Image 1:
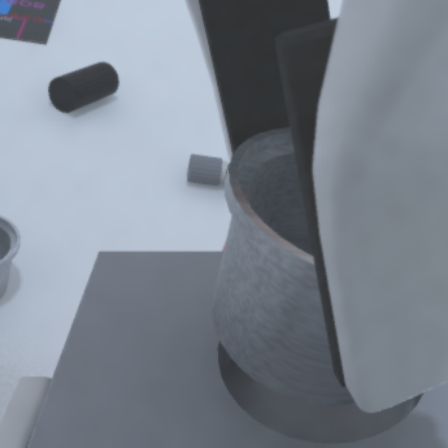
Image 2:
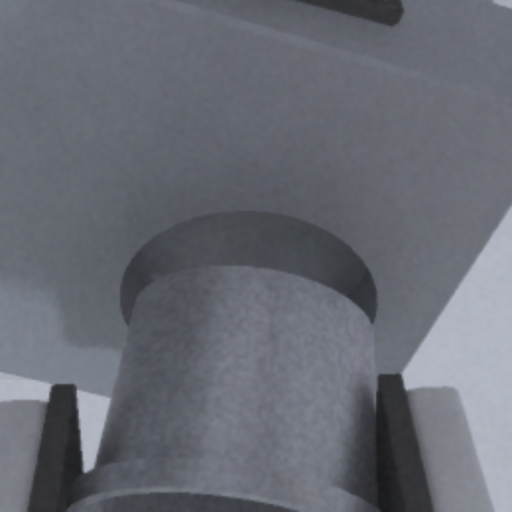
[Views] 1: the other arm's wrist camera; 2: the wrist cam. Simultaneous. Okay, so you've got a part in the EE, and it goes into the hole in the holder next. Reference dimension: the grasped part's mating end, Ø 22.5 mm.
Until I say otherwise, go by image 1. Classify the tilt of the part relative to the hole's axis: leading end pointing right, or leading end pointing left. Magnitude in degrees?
left, 14°
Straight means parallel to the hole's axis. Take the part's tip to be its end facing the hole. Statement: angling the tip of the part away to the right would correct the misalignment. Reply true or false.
true
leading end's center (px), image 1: (305, 321)
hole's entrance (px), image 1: (322, 347)
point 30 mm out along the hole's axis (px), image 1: (331, 128)
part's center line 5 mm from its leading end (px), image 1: (317, 289)
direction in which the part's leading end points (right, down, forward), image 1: [-0.25, 0.88, 0.40]
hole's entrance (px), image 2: (248, 304)
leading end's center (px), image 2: (252, 327)
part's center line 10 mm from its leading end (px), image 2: (240, 438)
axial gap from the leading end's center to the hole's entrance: 4.3 mm
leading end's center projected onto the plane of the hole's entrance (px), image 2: (253, 290)
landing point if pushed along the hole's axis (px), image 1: (304, 348)
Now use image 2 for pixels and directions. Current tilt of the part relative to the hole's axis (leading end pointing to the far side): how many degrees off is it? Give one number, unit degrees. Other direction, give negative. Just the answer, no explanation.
-13
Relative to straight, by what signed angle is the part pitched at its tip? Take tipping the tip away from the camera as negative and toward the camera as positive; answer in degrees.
+13°
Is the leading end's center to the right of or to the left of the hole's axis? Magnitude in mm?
right, 0.5 mm
